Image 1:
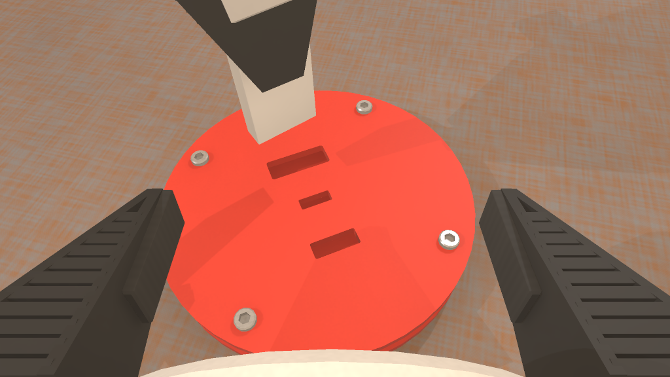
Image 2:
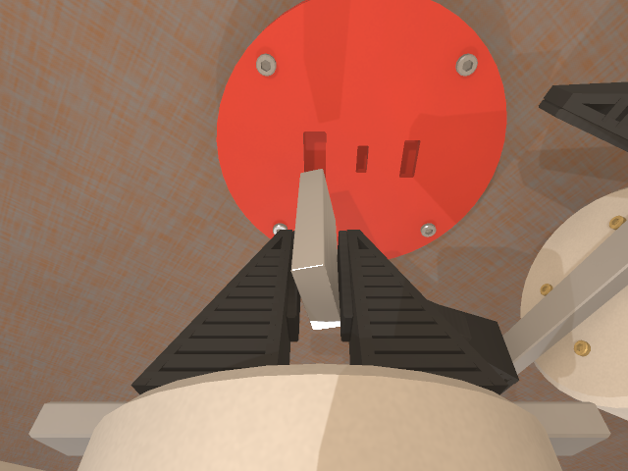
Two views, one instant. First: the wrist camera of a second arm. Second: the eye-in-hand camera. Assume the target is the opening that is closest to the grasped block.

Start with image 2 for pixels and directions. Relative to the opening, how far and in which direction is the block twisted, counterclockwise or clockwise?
It's twisted 13° counterclockwise.
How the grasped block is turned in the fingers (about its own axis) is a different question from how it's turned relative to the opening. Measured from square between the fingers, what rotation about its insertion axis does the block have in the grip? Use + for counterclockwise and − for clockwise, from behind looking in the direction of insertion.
13°
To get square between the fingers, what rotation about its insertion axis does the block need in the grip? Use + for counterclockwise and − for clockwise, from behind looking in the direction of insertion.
-13°
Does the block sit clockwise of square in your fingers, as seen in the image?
No
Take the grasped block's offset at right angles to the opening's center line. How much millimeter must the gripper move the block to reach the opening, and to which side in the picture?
1.7 mm to the left
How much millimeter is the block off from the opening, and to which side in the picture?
1.7 mm to the right
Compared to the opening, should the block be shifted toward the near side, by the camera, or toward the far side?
Toward the near side, 3.5 mm.
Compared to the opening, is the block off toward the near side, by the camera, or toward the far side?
Toward the far side, 3.5 mm.
